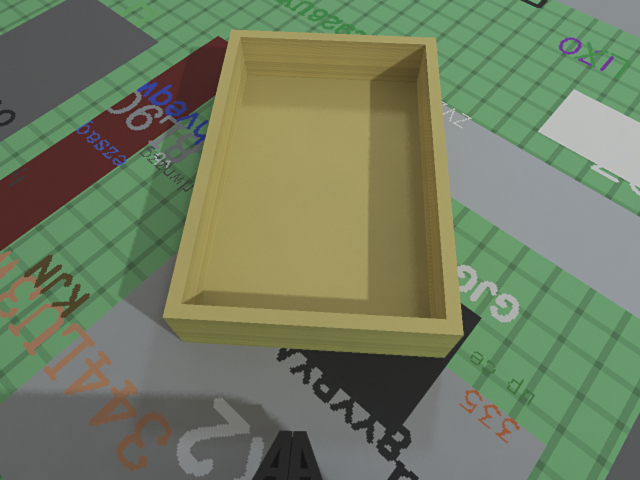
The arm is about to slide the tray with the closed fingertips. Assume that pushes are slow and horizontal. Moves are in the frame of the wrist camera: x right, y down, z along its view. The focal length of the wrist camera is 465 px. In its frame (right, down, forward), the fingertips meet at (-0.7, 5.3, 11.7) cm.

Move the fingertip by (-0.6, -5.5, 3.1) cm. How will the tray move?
It slides, and turns clockwise by about 10° (seen from above).
